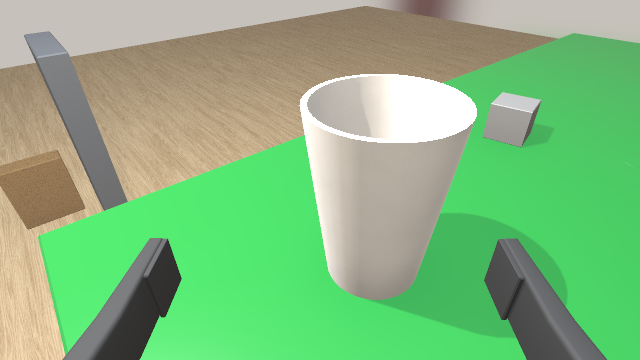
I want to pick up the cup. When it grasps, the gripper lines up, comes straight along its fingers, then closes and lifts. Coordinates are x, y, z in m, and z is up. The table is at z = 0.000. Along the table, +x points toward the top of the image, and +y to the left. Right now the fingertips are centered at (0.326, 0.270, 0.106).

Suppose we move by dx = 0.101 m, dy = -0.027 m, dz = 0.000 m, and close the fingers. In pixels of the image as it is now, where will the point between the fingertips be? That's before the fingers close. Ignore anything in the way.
(378, 114)

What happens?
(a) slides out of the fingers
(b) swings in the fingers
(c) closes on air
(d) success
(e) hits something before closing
d

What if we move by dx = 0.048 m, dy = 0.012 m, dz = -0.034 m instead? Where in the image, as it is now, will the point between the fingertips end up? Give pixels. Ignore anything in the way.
(302, 234)

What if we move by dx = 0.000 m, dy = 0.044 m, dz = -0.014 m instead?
(191, 292)

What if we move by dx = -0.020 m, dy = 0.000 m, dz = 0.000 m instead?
(333, 320)
